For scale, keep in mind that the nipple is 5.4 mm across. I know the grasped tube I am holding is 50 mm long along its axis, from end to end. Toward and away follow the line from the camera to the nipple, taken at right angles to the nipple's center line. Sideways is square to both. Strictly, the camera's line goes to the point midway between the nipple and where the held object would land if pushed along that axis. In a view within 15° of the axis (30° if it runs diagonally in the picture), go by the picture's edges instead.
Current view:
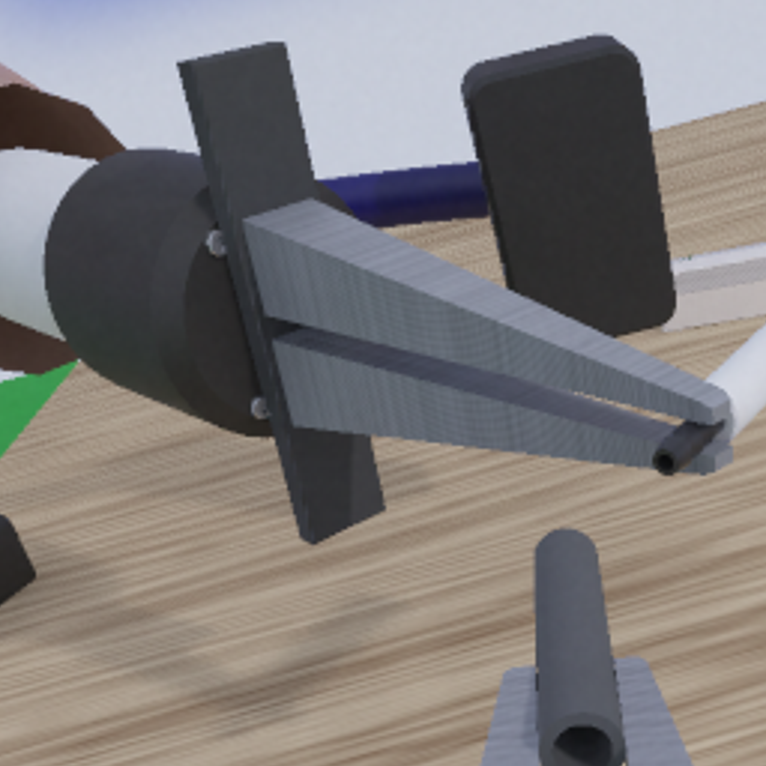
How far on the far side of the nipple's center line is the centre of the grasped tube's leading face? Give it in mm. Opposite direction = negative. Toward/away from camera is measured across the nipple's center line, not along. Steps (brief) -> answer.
Leading end at (565, 557), nipple at (665, 462)
Gap along the axis ≈ 27.4 mm
Pushed straight on, it lands at (654, 469)
Its miss has a component of 12.4 px farther from the camera
Scale that way ≈ 5.6 px/mm
Offset = 12.4 / 5.6 = 2.2 mm
Answer: 2.2

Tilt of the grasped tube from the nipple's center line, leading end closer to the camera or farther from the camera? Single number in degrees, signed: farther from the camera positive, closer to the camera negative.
28
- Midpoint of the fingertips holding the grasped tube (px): (576, 677)
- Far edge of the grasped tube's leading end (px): (547, 582)
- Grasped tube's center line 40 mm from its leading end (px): (578, 703)
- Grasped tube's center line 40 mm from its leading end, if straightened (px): (390, 730)
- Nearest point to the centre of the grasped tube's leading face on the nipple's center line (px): (576, 550)
